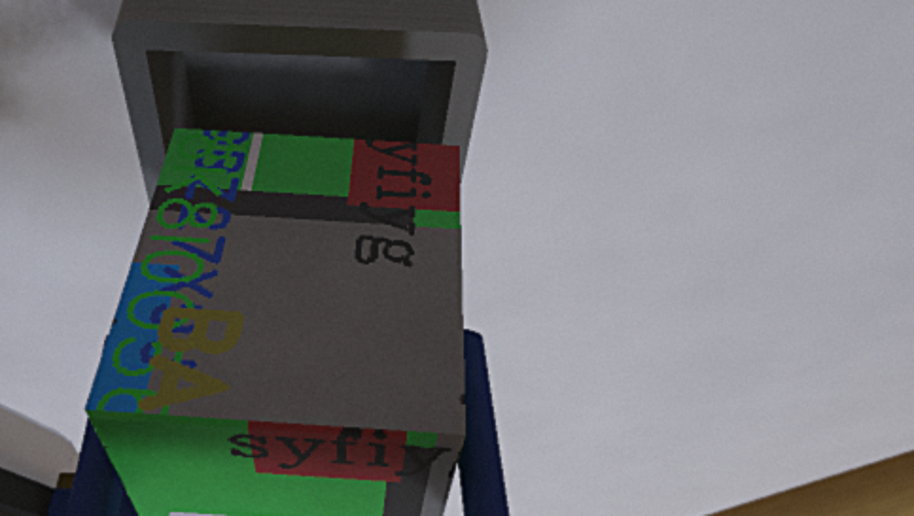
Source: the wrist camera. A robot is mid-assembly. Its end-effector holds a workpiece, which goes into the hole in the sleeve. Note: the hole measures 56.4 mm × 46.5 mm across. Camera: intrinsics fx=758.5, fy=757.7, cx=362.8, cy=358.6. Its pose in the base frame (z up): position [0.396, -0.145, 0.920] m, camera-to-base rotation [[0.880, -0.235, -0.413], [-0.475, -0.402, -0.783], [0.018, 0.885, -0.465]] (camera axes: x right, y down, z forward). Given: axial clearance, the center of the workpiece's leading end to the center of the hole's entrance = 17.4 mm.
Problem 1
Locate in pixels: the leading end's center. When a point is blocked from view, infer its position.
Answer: (319, 217)
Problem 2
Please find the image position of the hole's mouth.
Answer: (303, 157)
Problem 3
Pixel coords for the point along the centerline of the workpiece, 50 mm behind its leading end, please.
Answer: (289, 443)
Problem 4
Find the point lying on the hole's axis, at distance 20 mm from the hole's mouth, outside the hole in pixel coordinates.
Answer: (301, 226)
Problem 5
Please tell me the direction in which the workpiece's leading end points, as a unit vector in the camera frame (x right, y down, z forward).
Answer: [0.06, -0.81, 0.58]
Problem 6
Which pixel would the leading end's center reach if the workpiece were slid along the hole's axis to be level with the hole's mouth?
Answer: (320, 158)
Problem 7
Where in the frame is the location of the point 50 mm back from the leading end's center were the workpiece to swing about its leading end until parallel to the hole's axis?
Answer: (316, 443)
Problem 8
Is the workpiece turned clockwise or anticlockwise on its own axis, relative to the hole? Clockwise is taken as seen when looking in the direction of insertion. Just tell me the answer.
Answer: Anticlockwise
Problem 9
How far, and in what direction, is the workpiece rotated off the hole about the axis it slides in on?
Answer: 1.6 degrees counterclockwise
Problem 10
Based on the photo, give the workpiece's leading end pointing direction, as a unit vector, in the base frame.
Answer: [0.00, -0.16, -0.99]
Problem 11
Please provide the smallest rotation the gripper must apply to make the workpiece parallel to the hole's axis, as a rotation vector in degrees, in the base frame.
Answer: [2, 4, -1]
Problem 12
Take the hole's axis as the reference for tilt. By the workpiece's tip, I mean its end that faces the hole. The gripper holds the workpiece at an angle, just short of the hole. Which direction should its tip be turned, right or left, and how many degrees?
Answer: Left, 4.9 degrees
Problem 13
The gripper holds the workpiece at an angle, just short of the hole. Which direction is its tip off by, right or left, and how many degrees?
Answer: Right, 4.9 degrees
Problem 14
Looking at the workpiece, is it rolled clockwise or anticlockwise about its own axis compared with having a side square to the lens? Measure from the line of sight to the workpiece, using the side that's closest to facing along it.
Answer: Anticlockwise
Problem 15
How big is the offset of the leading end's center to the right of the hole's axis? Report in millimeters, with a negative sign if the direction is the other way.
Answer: 3.4
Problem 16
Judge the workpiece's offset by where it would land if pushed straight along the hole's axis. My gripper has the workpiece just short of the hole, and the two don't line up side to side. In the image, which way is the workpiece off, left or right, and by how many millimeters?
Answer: Right, 3.4 mm
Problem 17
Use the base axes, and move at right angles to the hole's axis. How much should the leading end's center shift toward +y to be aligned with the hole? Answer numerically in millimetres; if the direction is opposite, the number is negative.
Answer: 1.8
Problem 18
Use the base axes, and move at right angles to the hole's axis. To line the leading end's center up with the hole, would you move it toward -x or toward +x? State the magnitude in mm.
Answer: -x, 2.8 mm
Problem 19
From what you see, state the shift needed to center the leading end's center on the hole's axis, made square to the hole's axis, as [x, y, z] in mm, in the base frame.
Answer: [-2.8, 1.8, 0.0]
